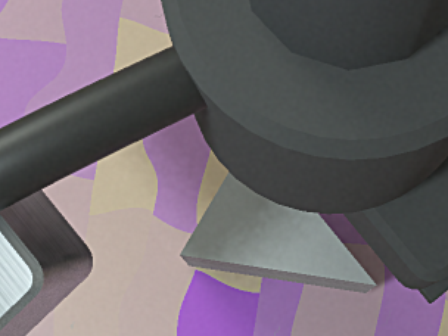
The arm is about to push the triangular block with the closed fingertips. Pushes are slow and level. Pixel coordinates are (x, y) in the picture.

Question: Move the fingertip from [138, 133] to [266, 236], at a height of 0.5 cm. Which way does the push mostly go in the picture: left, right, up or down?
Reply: right

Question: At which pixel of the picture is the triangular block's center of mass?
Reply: [269, 231]

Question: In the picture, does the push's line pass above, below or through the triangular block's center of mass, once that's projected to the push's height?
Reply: Through it

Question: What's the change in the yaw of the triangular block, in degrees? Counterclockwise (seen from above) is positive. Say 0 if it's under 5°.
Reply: 0
